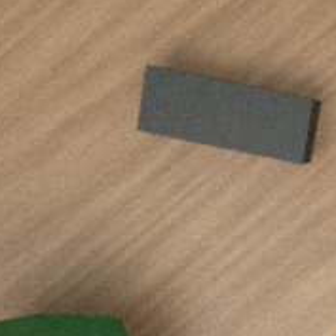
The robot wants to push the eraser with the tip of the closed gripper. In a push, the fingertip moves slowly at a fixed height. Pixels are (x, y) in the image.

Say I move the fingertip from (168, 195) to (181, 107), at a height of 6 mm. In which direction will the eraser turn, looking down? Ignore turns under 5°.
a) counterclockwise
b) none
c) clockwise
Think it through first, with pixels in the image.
In the image, it goes mostly up.
The center of mass is at (231, 115).
The push's line passes left of the center of mass.
Pushing up, left of the center of mass, turns it clockwise.
Answer: c
